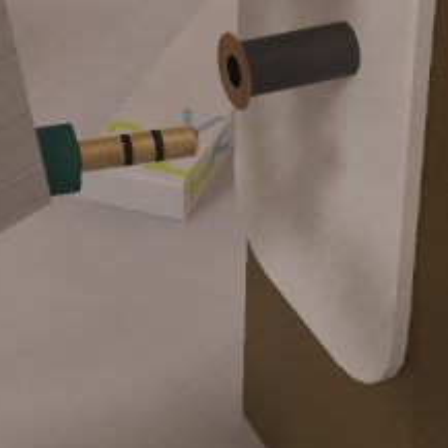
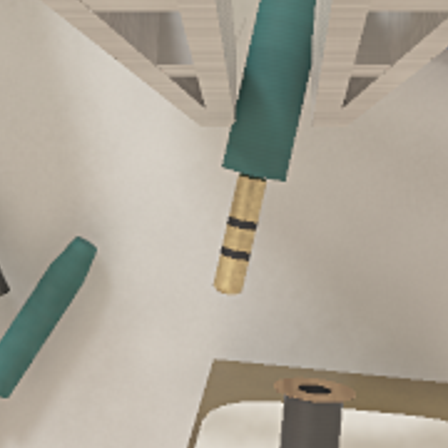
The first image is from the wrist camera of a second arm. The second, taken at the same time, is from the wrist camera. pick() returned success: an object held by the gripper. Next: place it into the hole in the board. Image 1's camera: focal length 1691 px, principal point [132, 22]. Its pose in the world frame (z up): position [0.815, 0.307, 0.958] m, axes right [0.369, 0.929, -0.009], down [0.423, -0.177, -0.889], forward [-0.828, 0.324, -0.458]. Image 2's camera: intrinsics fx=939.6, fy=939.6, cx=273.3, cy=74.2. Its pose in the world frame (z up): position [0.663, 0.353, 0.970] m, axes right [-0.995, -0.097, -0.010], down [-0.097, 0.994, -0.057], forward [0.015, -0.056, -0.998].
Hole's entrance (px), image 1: [234, 71]
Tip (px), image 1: [196, 140]
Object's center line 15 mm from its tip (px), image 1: [64, 158]
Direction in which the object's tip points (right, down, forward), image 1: [0.97, -0.12, 0.22]
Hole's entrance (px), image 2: [314, 389]
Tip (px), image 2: [226, 292]
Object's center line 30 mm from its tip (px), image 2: [284, 40]
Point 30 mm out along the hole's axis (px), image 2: [339, 127]
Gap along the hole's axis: 9.7 mm
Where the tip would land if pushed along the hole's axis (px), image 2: [218, 377]
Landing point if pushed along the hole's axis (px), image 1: [275, 123]

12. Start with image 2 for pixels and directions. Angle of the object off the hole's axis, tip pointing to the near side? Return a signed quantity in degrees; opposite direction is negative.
0

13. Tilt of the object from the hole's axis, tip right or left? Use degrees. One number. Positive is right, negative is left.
-7

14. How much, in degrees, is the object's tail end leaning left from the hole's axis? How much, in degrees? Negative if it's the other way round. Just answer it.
-7

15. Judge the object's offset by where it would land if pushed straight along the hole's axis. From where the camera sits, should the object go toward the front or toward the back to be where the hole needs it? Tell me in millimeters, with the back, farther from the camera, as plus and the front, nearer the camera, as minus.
-0.9 mm
